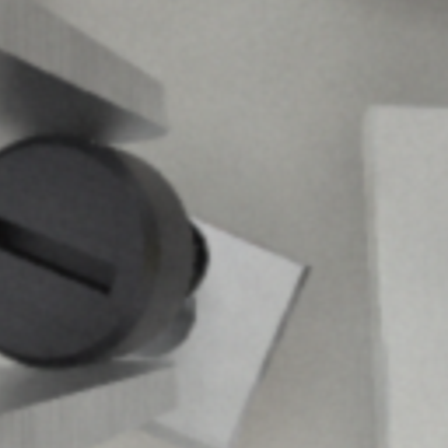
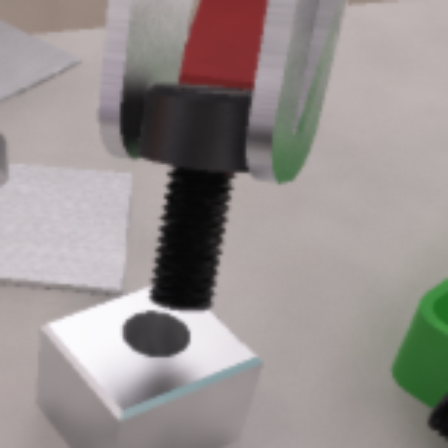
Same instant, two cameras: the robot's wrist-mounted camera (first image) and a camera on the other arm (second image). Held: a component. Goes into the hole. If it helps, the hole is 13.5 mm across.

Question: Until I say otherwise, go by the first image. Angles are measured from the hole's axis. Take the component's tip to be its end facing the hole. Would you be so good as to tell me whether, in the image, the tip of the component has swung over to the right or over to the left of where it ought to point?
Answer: It has swung 22.2° over to the right.

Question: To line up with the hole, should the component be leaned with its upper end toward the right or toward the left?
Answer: Its upper end should be leaned toward the right.

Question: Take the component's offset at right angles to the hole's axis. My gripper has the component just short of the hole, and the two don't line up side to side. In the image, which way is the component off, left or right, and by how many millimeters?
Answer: Right, 1.9 mm

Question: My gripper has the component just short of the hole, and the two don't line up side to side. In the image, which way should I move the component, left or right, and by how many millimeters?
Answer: Left, 1.9 mm

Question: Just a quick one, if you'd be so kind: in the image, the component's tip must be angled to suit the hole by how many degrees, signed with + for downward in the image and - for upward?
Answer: +11.0°

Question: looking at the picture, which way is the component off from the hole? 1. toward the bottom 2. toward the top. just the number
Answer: 2
